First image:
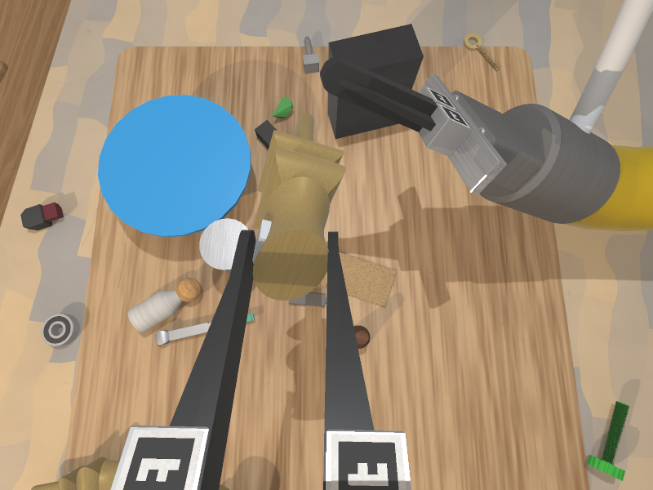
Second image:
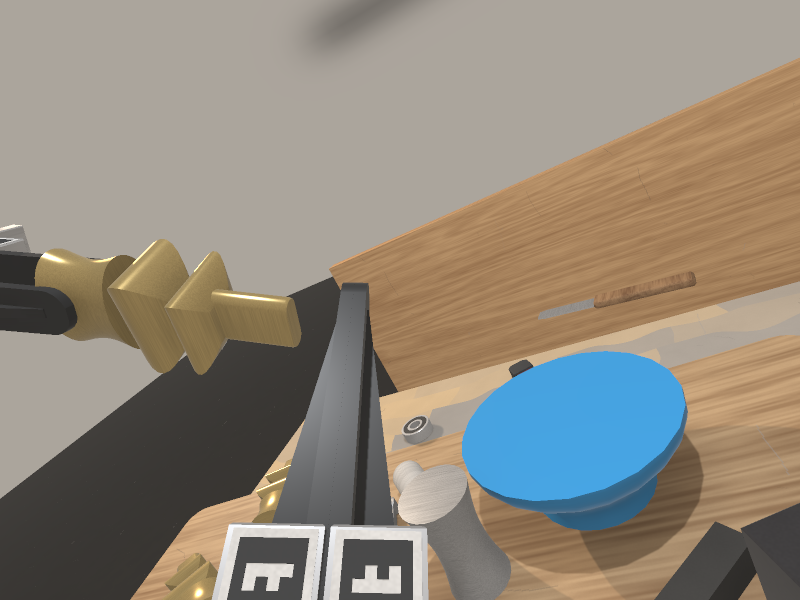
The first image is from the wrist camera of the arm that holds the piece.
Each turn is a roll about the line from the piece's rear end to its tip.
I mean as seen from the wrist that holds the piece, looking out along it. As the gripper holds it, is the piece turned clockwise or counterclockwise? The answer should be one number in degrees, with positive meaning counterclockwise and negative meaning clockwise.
-18
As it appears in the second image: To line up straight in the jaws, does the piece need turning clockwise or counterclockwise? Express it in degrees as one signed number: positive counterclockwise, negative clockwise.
-18
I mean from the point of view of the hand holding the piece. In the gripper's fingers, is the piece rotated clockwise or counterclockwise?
clockwise
